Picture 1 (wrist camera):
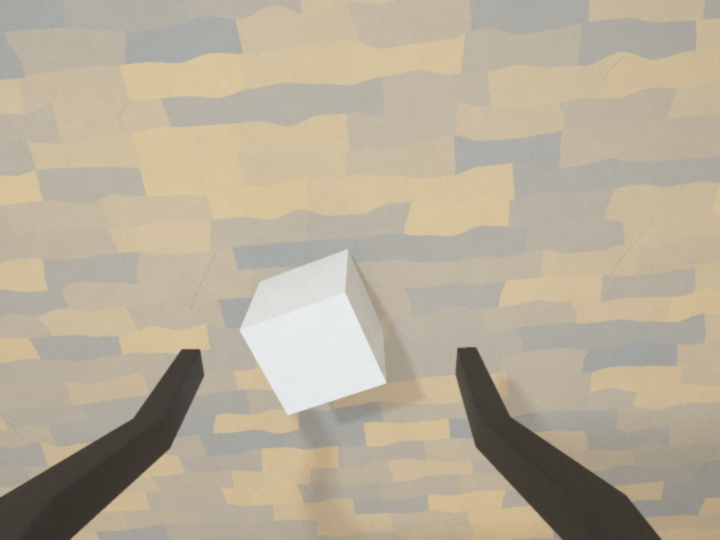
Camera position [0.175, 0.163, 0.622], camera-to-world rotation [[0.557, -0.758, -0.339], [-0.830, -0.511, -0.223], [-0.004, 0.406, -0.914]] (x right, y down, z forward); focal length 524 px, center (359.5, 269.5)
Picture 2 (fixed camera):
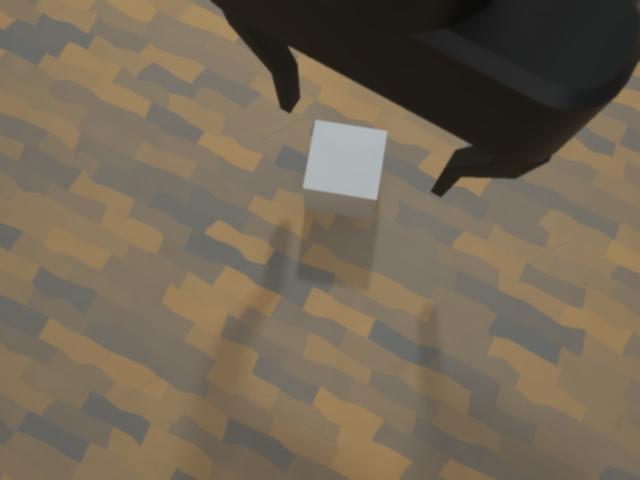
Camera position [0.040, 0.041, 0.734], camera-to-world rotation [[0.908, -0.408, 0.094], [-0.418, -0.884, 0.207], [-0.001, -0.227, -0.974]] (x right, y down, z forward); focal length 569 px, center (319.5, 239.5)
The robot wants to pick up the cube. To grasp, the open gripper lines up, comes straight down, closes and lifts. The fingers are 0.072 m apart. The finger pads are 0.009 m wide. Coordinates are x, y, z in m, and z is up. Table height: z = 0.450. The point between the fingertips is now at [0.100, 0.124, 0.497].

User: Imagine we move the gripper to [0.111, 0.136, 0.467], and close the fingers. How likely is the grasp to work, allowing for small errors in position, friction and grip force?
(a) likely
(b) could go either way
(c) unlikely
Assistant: c

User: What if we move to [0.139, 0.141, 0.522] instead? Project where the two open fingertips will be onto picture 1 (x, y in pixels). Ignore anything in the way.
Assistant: [179, 263] and [528, 261]

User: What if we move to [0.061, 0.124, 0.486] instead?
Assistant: [157, 426] and [377, 425]

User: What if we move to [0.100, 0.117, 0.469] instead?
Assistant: [243, 326] and [459, 325]
